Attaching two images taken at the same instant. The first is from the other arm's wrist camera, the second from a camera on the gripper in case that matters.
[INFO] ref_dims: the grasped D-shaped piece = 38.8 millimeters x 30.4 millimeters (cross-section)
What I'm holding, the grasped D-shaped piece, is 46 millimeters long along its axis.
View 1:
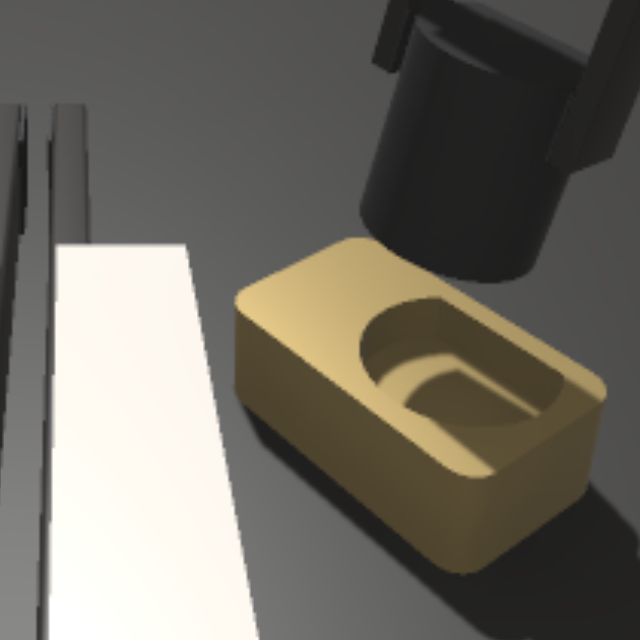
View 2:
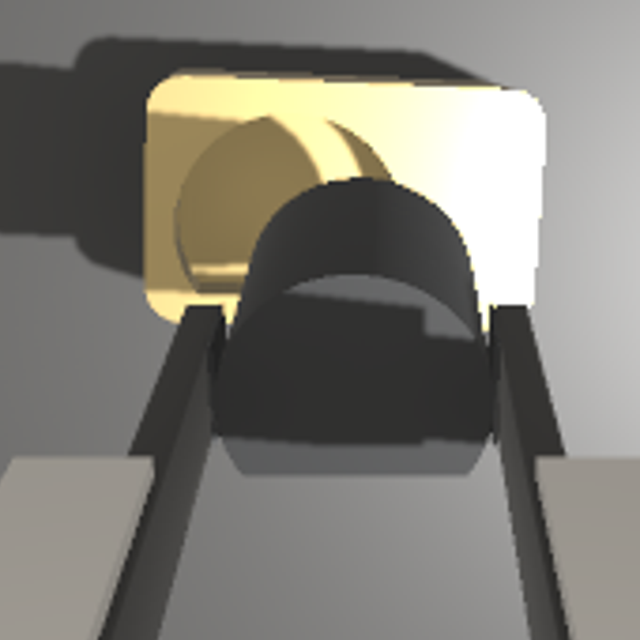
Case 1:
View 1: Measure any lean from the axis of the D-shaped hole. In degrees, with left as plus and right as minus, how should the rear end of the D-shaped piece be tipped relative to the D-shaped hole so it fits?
+10°

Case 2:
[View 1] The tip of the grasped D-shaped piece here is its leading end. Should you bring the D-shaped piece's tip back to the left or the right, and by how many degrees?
The right, 10°

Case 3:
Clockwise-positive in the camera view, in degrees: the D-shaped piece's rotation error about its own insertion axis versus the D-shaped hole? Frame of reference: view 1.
-3°

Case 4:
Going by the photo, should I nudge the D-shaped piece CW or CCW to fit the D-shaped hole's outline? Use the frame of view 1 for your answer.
Nudge it 3° CW.

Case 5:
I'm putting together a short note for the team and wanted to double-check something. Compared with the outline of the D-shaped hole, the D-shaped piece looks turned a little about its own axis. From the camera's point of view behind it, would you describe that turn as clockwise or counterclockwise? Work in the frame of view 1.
Counterclockwise

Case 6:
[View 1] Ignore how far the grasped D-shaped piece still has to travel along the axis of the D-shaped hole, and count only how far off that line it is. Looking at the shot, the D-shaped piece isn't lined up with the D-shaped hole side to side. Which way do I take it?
Right

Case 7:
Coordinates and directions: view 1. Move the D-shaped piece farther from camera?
No

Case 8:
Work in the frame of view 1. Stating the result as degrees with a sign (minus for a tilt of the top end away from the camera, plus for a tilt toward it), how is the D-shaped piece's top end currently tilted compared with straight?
-4°
